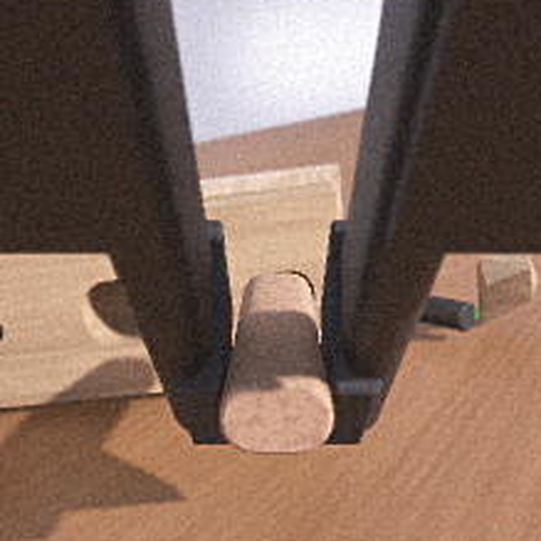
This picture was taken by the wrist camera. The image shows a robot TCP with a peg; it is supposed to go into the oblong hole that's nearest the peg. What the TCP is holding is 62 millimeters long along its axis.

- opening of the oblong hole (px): (280, 297)
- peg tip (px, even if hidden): (277, 297)
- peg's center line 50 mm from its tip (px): (276, 384)
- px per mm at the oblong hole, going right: 4.6
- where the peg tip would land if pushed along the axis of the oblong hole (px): (278, 272)
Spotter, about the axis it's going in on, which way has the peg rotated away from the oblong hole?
Clockwise
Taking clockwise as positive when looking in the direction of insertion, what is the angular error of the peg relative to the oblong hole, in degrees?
6.1°
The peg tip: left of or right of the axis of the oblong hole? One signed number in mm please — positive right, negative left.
-0.5
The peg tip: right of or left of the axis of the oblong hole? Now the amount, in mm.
left, 0.5 mm
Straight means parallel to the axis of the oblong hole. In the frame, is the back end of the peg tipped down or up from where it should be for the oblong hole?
up
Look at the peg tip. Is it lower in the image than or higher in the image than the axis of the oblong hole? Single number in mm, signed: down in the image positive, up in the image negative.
-5.0
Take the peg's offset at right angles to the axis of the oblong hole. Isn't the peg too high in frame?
Yes
